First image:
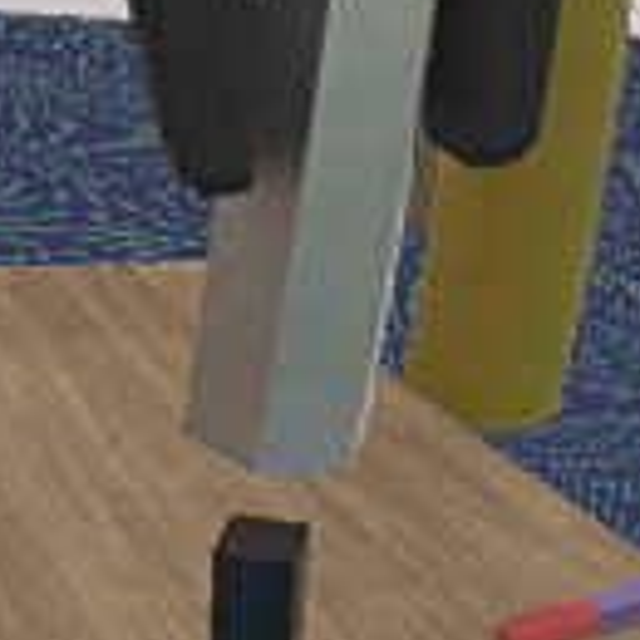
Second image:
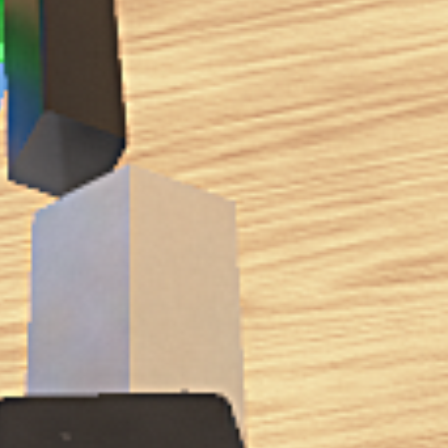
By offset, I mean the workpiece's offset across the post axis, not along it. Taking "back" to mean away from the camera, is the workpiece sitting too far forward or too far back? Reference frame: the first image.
too far back

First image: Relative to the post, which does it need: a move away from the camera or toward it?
toward

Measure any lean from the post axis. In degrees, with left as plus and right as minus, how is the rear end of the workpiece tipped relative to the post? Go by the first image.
-6.1°

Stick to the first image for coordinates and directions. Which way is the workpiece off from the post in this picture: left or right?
right

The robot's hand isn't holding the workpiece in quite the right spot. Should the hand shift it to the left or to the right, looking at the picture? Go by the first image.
It should shift it to the left.

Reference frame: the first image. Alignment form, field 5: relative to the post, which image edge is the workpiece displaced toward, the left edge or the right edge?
Right edge

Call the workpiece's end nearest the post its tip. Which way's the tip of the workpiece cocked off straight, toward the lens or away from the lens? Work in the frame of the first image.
Away

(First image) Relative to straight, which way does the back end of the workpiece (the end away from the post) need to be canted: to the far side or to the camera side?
Far side

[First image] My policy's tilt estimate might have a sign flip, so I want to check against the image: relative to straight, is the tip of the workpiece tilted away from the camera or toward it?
The tip is tilted away from the camera.
